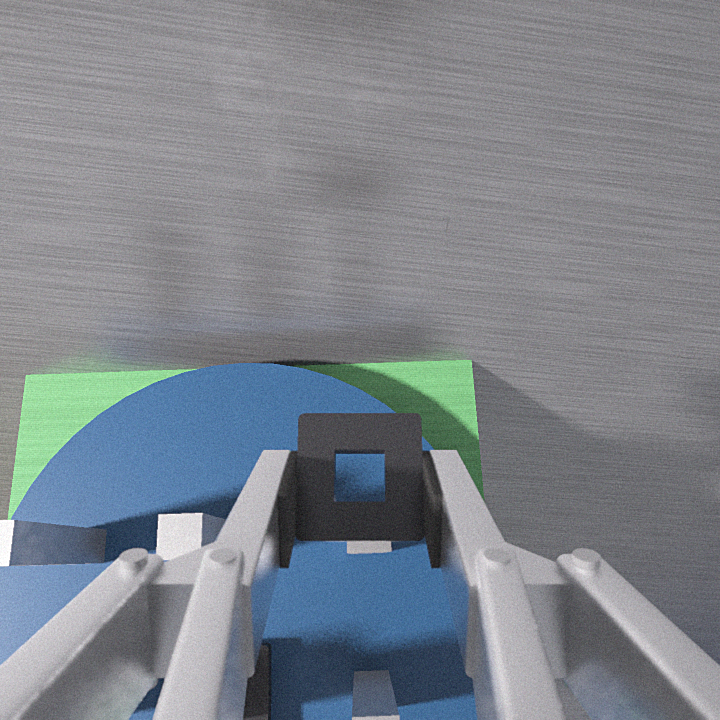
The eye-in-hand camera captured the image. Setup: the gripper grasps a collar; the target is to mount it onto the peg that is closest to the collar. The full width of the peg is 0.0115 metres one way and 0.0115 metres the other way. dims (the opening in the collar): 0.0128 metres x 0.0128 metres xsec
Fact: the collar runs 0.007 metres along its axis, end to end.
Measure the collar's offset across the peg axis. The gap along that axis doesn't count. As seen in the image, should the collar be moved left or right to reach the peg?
Right
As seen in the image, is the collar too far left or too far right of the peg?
Too far left
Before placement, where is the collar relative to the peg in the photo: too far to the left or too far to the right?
It's too far to the left.
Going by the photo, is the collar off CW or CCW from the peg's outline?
It's off 2° CW.
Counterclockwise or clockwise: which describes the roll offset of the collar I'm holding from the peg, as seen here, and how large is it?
Clockwise, 2°.
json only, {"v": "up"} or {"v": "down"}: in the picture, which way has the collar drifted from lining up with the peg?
{"v": "up"}
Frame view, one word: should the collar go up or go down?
down
